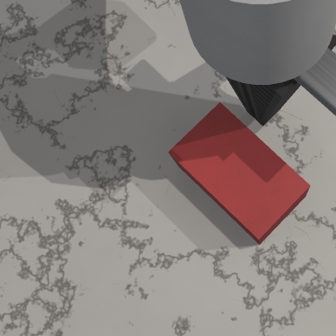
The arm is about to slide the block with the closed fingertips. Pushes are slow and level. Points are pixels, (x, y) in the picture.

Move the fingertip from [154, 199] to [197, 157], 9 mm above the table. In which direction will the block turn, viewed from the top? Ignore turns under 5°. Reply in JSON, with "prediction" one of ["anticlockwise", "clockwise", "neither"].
{"prediction": "clockwise"}
